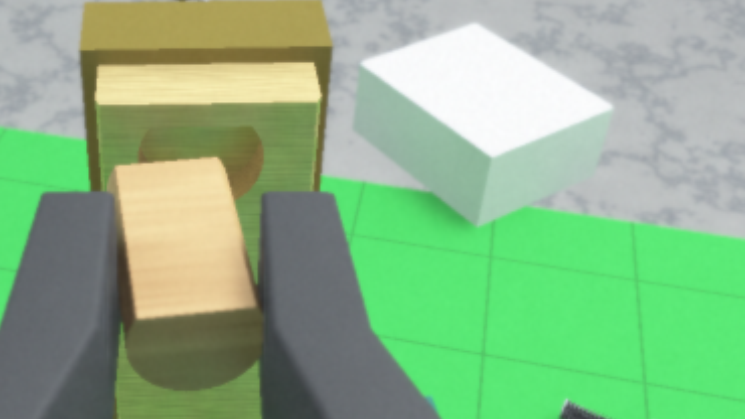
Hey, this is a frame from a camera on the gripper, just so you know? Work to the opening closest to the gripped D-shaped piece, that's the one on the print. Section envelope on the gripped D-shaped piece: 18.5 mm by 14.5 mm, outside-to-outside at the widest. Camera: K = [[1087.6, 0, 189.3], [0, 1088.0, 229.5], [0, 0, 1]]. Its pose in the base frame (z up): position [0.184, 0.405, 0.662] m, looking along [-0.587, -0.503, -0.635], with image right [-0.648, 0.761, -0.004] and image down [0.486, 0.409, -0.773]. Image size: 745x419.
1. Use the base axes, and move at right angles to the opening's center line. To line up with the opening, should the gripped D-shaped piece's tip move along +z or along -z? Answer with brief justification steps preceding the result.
Move right ≈ 5.5 mm, along [-0.67, 0.75, 0.02]
Move to the far side ≈ 5.6 mm, along [-0.01, 0.01, -1.00]
z: 5.5 × 0.02 + 5.6 × -1.0 = -5.5 mm
=> -z

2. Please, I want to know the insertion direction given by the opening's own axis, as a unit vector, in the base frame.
[-0.75, -0.67, 0.00]

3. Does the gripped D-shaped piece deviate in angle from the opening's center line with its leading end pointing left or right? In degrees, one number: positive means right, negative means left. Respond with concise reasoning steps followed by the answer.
Leading end at [167, 189]
30 mm back along its center line: [194, 328]
If it were straight, that would be at [168, 329]
The difference has a component of 25.7 px right
At about 7.68 px/mm, that's 25.7 / 7.68 = 3.3 mm
Its tail end leans asin(3.3 / 30) = 6° that way, so its leading end points left
=> -6

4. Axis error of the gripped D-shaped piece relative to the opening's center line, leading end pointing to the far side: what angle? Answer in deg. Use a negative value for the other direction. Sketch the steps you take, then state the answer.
If it were straight, the gripped D-shaped piece would be seen about 37° from end-on
It's seen about 38° from end-on
Its tail end leans 38 - 37 = 1° to the far side, so its leading end points to the near side
=> -1

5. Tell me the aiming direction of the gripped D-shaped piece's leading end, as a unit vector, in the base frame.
[-0.67, -0.74, 0.00]

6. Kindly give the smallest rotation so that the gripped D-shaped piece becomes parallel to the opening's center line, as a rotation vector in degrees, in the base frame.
[0, 0, -6]

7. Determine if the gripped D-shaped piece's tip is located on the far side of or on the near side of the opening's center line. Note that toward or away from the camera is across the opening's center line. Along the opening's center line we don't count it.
Near side

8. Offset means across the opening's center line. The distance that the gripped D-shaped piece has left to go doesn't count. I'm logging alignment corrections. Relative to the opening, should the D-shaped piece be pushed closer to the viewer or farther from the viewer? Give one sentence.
It should be pushed farther from the viewer.
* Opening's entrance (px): [200, 159]
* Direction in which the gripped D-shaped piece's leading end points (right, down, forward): [-0.13, -0.63, 0.76]
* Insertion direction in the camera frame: [-0.02, -0.63, 0.77]
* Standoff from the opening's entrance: 15.3 mm
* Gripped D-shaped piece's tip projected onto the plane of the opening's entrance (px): [166, 132]
